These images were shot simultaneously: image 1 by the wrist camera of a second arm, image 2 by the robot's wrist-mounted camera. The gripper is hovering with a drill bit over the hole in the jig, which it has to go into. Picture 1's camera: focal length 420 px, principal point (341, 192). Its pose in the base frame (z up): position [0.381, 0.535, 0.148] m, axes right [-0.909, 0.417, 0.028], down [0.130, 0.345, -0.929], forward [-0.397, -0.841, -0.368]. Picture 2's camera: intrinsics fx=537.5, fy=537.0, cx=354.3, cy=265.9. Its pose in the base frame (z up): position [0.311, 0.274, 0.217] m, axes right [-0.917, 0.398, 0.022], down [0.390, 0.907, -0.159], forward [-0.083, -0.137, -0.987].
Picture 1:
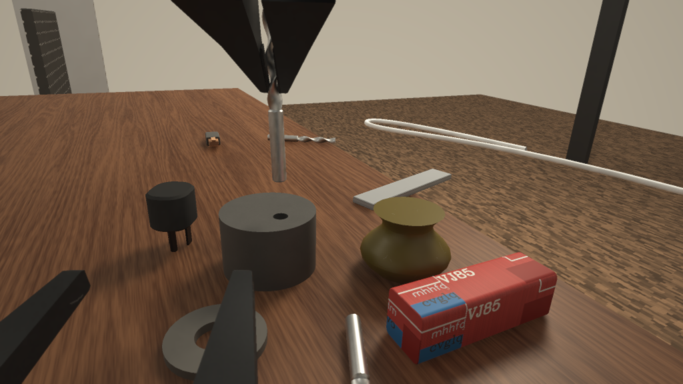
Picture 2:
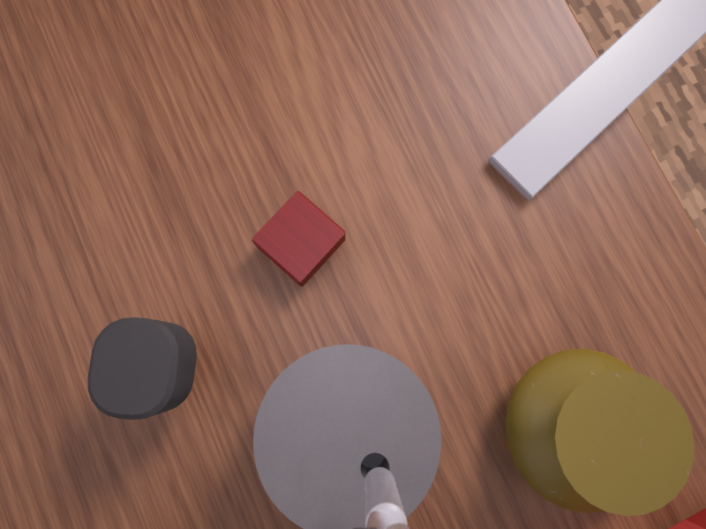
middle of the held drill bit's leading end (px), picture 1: (279, 180)
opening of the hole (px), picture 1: (280, 216)
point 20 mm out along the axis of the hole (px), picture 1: (279, 185)
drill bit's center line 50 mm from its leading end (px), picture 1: (274, 93)
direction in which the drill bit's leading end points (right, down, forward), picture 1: [0.01, 0.94, 0.34]
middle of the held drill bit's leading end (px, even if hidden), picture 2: (379, 482)
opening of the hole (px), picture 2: (375, 468)
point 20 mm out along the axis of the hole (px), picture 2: (379, 483)
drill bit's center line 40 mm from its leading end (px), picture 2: (386, 524)
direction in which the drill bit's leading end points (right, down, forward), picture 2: [0.01, 0.19, 0.98]
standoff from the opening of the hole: 22.7 mm
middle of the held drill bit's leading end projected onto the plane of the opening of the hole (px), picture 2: (374, 465)
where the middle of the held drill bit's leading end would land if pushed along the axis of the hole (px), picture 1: (280, 215)
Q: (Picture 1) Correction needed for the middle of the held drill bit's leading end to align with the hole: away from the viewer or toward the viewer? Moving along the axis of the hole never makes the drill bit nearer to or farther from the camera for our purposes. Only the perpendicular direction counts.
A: toward
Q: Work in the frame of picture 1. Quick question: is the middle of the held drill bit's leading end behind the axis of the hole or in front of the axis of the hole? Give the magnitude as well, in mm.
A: behind, 0.8 mm
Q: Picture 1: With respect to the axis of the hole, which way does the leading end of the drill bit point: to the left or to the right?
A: right
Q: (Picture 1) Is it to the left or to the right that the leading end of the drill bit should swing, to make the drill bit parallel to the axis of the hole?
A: left
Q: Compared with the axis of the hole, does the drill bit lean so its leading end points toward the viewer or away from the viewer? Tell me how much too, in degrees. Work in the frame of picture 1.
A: toward, 2°
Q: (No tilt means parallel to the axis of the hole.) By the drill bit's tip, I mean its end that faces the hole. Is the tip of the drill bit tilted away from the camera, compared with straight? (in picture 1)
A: No
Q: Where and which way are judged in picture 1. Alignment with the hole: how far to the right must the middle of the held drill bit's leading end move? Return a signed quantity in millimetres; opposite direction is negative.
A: 0.0
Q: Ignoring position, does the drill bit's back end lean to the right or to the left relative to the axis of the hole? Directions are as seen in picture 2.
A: left
